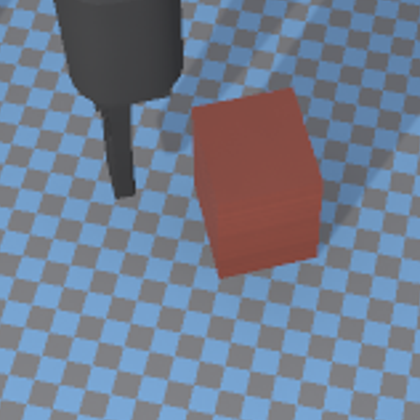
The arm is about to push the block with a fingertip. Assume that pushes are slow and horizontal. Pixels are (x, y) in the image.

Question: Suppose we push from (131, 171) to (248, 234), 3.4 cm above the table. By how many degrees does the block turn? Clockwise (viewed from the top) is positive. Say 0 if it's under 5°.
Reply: -28
